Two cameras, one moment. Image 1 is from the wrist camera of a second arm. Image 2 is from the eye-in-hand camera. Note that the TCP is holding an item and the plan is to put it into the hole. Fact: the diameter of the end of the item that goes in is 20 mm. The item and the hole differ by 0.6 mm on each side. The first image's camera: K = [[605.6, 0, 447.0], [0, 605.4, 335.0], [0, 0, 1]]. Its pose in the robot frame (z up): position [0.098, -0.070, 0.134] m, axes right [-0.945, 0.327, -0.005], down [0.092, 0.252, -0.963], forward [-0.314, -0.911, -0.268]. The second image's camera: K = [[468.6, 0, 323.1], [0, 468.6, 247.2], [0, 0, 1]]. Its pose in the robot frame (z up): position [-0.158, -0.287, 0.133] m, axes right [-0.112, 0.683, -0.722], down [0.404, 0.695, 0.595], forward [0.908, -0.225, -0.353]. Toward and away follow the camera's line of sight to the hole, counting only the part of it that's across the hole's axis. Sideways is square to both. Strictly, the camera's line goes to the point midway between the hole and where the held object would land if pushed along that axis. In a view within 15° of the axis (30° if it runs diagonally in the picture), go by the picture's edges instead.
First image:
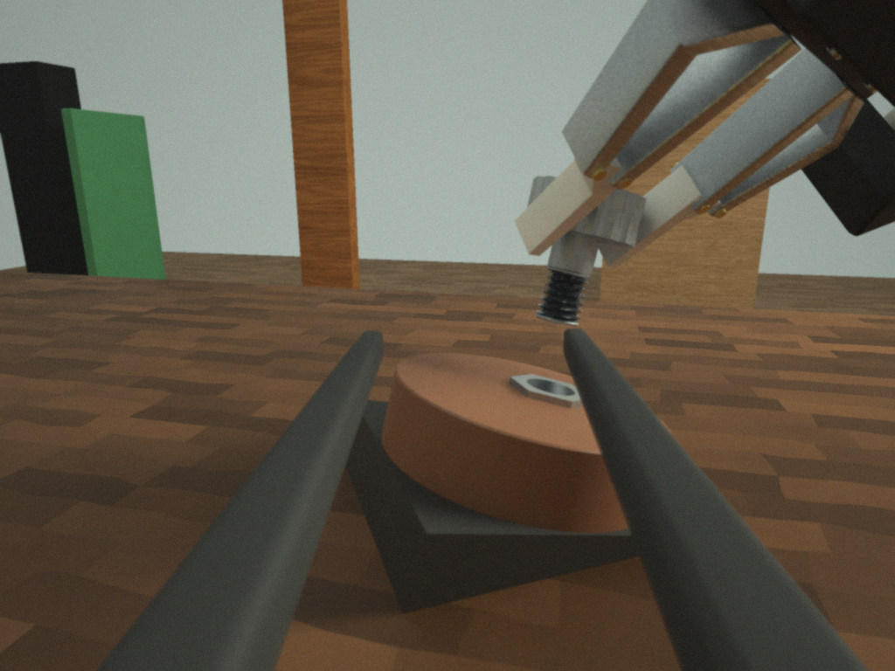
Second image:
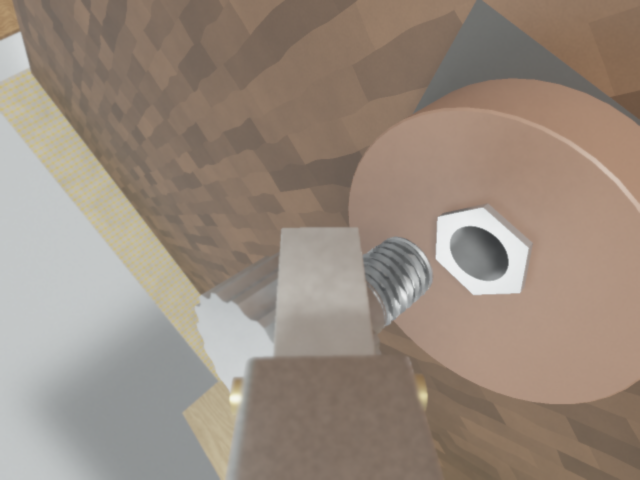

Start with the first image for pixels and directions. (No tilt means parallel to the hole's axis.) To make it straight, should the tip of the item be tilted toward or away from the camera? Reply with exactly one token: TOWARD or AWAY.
AWAY

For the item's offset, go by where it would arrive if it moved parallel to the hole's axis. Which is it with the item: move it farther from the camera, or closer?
Move it closer to the camera, 12 mm.

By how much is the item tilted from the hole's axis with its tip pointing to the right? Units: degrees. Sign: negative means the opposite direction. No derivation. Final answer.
0

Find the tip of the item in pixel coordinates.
(556,321)

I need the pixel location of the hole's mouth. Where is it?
(550,386)

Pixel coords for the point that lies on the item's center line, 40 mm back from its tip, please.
(578,231)

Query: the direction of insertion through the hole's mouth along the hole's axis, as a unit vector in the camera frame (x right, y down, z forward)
[-0.21, 0.96, 0.19]

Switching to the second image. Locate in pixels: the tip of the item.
(406,264)

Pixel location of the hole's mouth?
(477,254)

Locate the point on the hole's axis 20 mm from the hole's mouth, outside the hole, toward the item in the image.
(445,286)

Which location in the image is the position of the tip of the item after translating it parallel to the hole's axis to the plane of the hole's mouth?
(453,223)

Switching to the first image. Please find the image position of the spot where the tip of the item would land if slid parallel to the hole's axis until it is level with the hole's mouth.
(542,378)
